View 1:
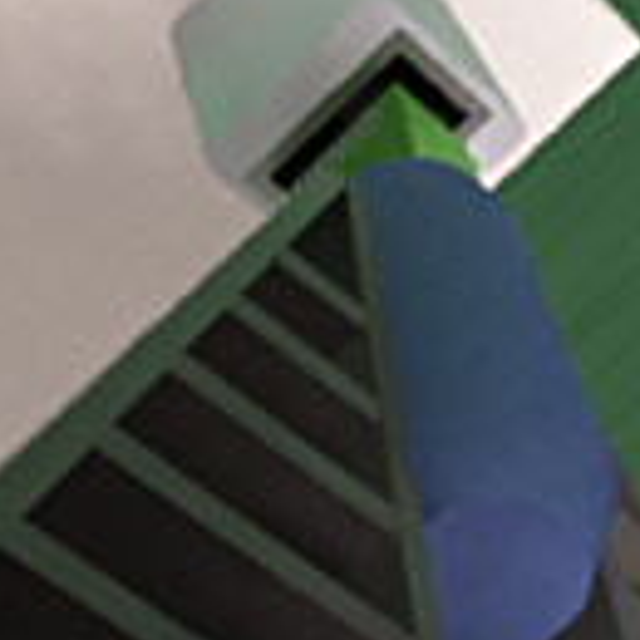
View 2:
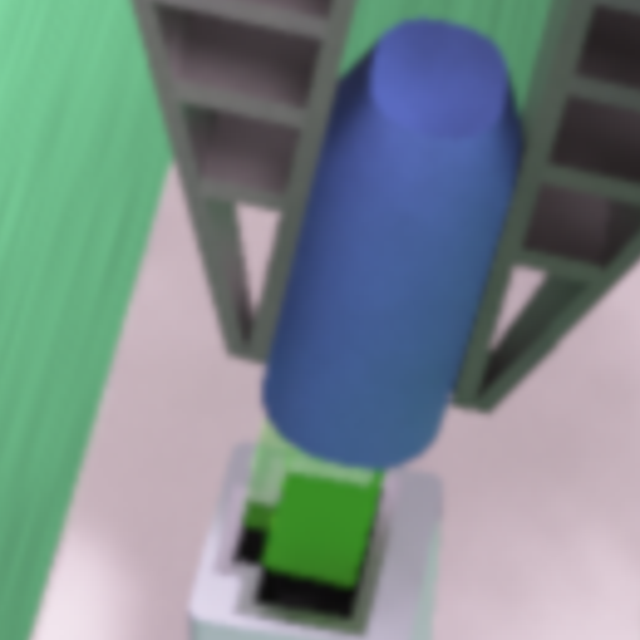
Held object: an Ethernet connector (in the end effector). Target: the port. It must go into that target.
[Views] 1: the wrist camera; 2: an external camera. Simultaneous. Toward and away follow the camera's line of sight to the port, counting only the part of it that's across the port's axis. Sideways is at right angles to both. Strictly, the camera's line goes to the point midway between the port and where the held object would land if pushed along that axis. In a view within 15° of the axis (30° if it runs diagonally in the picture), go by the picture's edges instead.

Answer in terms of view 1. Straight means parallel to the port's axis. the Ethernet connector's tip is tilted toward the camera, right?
no

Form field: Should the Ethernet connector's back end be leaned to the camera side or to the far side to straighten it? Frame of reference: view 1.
The back end should be leaned 6.7° to the far side.

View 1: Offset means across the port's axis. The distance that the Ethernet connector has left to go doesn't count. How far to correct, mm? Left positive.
-0.8 mm

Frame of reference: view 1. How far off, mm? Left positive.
0.8 mm

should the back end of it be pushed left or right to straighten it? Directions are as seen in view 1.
right
